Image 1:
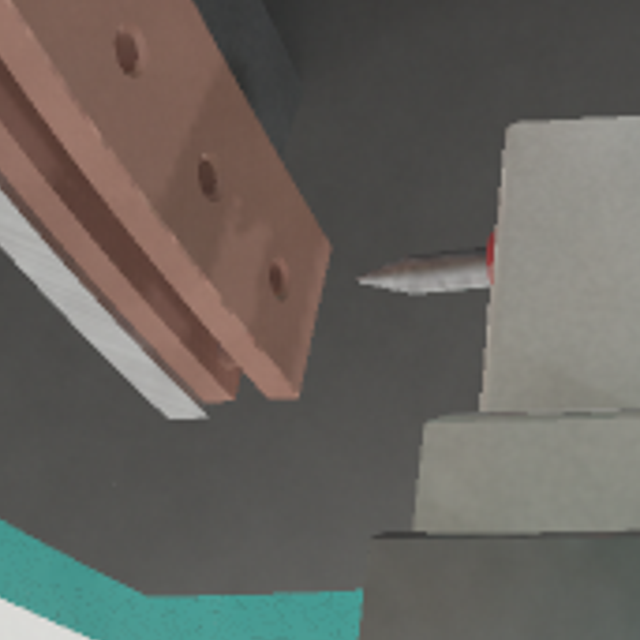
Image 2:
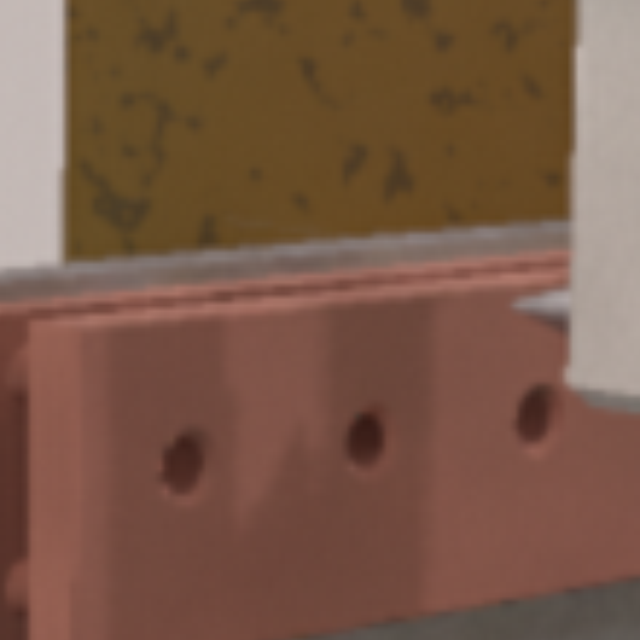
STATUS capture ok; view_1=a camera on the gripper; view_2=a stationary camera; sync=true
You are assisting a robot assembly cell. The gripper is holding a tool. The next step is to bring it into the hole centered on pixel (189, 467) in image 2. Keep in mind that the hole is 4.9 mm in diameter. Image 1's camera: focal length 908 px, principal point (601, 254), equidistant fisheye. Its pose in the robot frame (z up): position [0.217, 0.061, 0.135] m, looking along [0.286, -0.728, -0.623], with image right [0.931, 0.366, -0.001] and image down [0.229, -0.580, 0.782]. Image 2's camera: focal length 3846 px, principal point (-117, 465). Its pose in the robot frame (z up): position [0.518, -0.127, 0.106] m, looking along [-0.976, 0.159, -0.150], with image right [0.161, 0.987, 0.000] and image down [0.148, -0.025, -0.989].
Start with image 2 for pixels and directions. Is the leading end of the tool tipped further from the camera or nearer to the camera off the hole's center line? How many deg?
Unclear from this view: probably between 8 degrees nearer and 24 degrees further. A closer look or another angle would help.

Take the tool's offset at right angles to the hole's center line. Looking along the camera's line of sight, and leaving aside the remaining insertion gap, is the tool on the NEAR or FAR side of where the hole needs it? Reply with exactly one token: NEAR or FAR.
FAR

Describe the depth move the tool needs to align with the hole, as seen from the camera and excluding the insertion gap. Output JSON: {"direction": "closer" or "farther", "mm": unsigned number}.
{"direction": "closer", "mm": 13}

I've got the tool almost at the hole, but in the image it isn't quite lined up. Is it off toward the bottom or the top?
top

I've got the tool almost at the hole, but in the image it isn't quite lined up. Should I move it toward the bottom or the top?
bottom
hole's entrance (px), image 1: (280, 278)
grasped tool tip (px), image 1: (359, 279)
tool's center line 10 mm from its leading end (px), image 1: (439, 271)
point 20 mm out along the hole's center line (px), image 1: (406, 265)
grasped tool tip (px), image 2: (515, 305)
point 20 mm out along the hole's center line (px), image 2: (367, 496)
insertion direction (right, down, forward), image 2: [-0.64, -0.11, 0.76]
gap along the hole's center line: 21 mm
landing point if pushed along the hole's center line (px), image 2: (322, 284)
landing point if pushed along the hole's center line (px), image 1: (206, 295)

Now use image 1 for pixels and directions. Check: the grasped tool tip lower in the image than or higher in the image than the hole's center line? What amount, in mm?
lower, 1 mm
